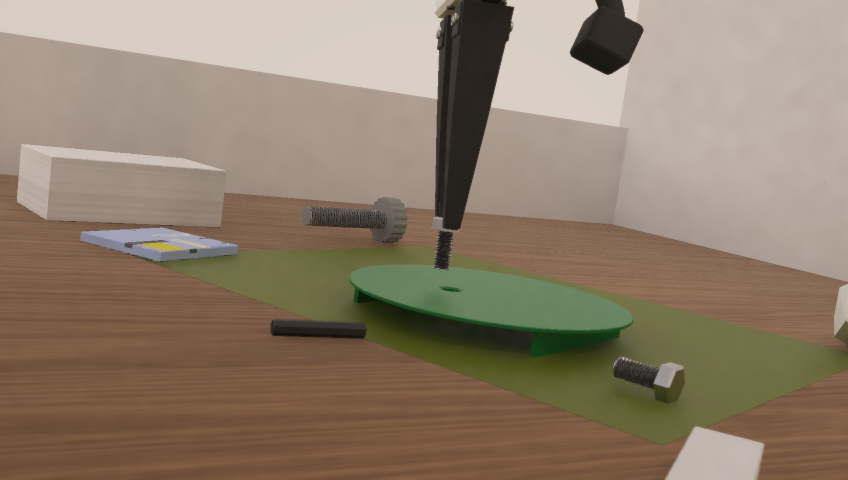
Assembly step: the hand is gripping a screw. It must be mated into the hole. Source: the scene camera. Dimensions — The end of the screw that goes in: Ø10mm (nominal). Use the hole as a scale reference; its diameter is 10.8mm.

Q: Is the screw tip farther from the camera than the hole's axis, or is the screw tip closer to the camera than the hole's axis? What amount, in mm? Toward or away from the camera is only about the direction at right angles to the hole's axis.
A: Can't tell exactly from this view: somewhere between 0.0 mm and 13.0 mm farther. A closer look or another angle would help.

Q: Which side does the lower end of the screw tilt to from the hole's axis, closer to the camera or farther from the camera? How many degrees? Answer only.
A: 4 degrees closer

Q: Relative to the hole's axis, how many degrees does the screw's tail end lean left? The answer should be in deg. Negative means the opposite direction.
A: +1
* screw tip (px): (441, 269)
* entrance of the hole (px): (450, 289)
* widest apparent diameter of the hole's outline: 19 px
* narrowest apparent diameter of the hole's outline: 3 px
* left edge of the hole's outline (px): (441, 287)
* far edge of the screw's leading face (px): (441, 268)
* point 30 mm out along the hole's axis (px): (458, 236)
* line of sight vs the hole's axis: 80 degrees
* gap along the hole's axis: 9.1 mm
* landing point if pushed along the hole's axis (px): (438, 284)
